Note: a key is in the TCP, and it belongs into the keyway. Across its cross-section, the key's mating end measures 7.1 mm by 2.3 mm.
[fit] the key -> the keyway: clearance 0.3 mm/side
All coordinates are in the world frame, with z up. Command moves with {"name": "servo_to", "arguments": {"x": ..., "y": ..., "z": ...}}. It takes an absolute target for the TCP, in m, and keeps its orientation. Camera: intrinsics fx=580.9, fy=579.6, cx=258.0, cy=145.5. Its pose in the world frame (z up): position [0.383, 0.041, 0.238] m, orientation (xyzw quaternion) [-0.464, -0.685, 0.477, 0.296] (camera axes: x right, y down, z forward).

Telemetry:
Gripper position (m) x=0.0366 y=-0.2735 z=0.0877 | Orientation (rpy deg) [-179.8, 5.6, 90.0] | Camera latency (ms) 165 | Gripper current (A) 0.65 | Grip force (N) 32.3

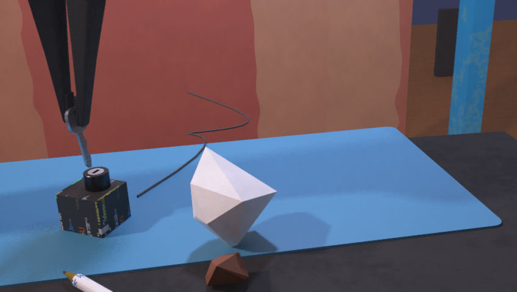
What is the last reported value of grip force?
32.3 N
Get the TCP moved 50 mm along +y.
{"name": "servo_to", "arguments": {"x": 0.0366, "y": -0.2235, "z": 0.0877}}
